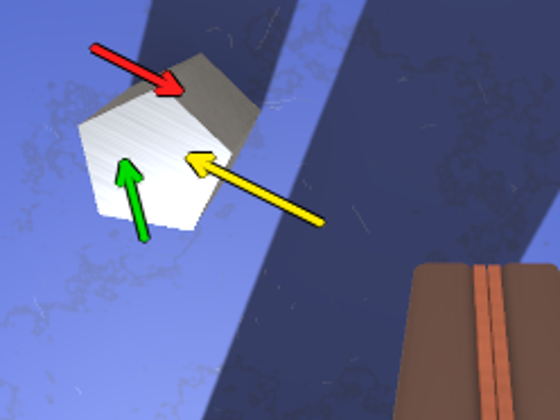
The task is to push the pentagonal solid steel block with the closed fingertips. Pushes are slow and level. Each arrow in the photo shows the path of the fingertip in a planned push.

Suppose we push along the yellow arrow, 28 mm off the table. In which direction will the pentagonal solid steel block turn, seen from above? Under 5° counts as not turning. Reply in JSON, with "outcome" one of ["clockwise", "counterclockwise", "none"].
{"outcome": "none"}
